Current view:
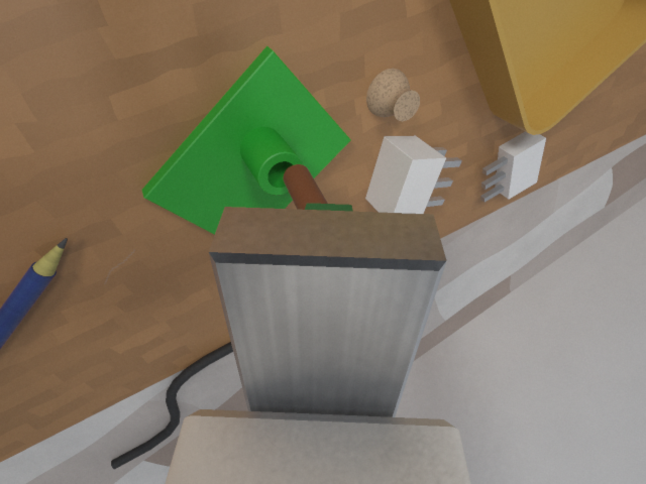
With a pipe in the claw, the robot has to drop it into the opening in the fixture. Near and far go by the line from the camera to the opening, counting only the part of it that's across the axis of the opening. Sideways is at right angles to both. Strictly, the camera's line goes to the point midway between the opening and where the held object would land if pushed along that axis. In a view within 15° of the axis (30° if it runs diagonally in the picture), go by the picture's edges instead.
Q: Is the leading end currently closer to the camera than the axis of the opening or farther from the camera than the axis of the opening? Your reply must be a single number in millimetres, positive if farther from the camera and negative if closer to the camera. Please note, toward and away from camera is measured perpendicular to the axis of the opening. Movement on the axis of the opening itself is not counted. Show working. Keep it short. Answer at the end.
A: Leading end at [296, 176], opening at [281, 174]
Gap along the axis ≈ 3.2 mm
Pushed straight in, it lands at [293, 172]
Its miss has a component of 4.9 px farther from the camera
Scale that way ≈ 2.13 px/mm
Offset = 4.9 / 2.13 = 2.3 mm
Answer: 2.3

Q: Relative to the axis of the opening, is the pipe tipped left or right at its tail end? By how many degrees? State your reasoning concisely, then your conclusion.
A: Leading end at [296, 176]
10 mm back along its center line: [304, 191]
If it were straight, that would be at [307, 190]
The difference has a component of 3.1 px left
At about 2.81 px/mm, that's 3.1 / 2.81 = 1.1 mm
Its tail end leans asin(1.1 / 10) = 6° that way, so its leading end points right
Answer: Left, 6°

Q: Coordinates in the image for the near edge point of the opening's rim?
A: [274, 165]

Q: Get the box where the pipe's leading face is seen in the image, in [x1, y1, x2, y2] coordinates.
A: [283, 164, 309, 188]

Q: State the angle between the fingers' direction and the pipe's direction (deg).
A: 21°

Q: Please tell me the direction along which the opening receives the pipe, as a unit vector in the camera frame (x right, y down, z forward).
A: [-0.44, -0.61, 0.66]
